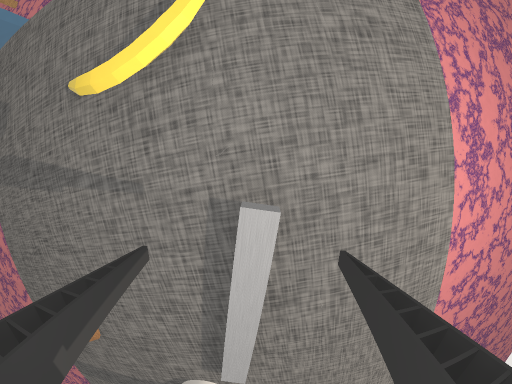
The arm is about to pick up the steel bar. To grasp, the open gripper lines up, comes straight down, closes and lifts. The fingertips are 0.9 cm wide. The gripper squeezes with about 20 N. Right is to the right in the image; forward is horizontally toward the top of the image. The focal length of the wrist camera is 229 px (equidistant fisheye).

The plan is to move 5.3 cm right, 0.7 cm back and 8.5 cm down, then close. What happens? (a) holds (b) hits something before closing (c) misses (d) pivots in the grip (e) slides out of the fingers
b

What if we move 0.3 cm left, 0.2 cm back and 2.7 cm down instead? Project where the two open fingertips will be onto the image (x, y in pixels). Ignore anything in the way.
(162, 237) and (322, 240)

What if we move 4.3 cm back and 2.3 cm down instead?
(172, 290) and (320, 295)
